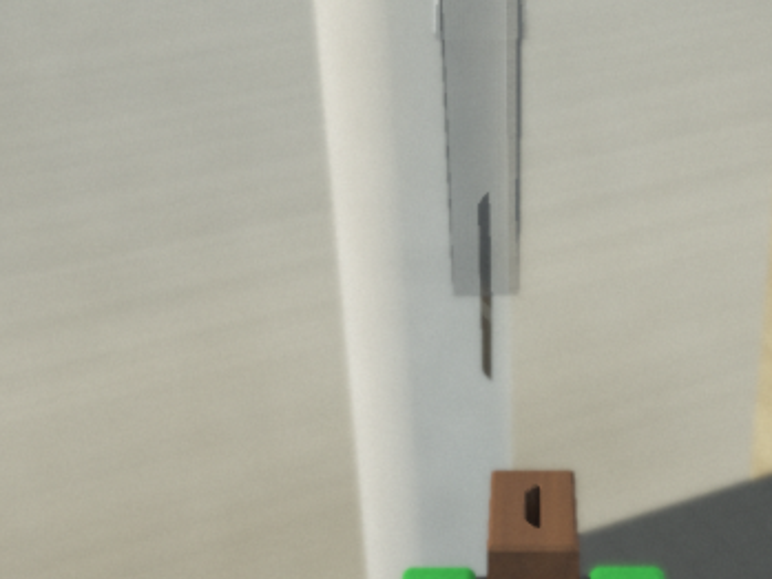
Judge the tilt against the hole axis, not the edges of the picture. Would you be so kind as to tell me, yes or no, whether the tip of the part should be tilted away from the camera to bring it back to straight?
No
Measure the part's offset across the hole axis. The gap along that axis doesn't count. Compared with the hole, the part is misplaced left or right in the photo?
Left
